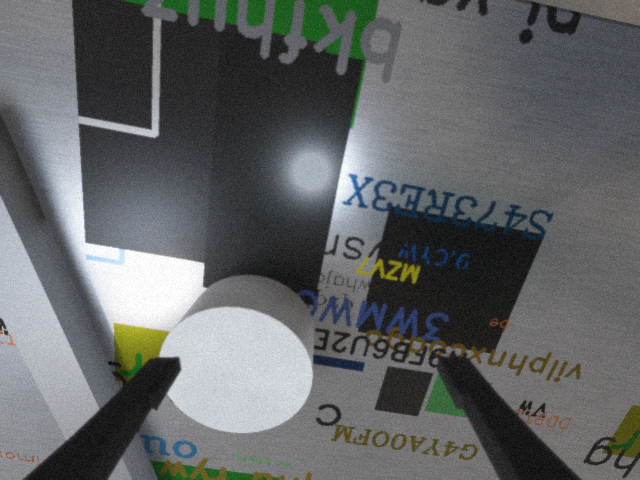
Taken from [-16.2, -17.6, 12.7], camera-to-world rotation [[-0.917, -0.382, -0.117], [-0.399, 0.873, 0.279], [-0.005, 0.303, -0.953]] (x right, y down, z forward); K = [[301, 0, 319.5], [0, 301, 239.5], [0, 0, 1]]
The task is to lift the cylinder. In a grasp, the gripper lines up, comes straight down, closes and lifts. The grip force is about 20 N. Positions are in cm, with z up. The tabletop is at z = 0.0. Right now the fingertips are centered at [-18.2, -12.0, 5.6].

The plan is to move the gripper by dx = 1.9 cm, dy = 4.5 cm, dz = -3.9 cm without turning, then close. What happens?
It's held firmly, and lifts cleanly.

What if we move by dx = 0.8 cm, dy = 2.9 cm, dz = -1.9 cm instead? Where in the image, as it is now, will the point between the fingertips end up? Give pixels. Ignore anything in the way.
[259, 379]

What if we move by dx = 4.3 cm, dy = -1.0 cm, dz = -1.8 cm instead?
[199, 253]
